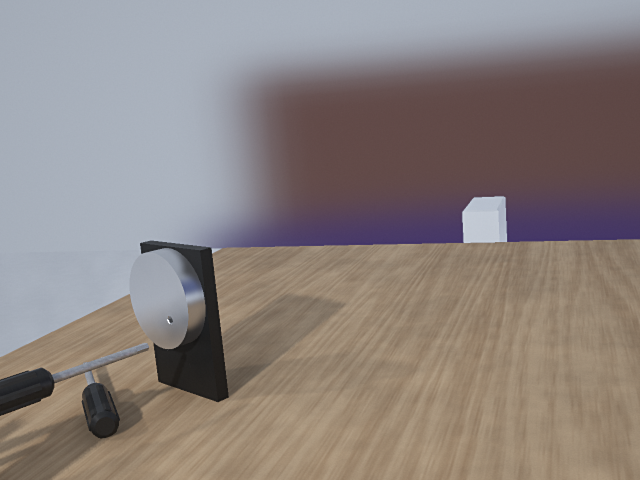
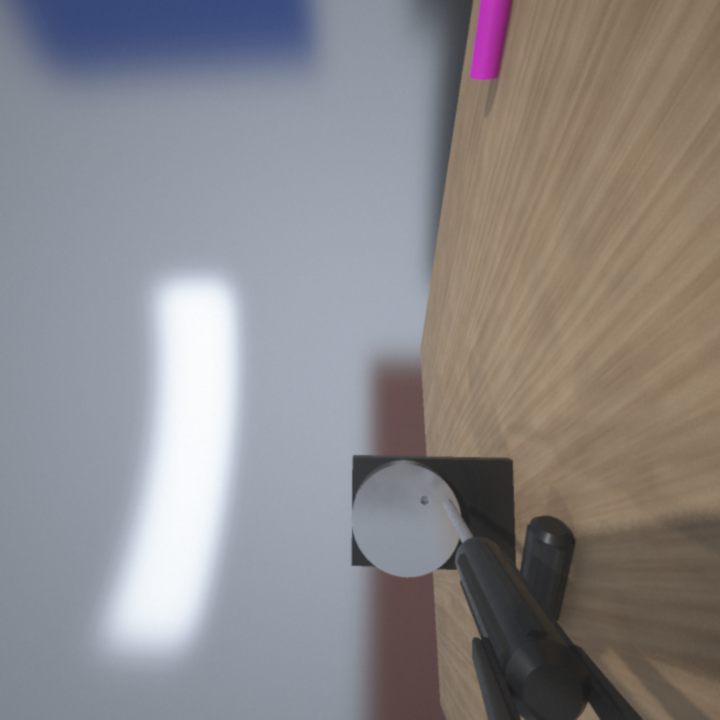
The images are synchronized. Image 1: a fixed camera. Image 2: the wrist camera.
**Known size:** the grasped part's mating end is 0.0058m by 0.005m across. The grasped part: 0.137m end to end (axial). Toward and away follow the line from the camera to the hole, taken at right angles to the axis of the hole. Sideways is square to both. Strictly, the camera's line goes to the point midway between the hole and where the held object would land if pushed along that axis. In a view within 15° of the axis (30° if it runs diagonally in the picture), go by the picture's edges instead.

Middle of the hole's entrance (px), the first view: (170, 320)
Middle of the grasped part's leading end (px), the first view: (147, 346)
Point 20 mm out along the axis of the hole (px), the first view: (146, 327)
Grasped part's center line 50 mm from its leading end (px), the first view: (81, 369)
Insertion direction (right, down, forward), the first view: [0.68, -0.19, 0.71]
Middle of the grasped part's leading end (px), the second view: (447, 503)
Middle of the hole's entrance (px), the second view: (424, 500)
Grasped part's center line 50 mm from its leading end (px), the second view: (465, 536)
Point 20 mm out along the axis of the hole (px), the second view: (428, 510)
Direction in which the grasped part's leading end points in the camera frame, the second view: [0.07, 0.09, 0.99]
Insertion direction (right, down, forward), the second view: [0.07, 0.09, 0.99]
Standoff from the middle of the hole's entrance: 25 mm
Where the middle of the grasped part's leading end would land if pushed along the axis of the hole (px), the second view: (441, 491)
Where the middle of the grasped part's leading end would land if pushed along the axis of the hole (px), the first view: (177, 335)
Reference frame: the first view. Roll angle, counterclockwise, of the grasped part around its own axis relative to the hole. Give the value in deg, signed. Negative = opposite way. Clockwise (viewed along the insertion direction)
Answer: -1
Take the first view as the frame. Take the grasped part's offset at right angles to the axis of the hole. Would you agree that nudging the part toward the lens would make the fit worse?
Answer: Yes
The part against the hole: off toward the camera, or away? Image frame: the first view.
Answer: toward the camera
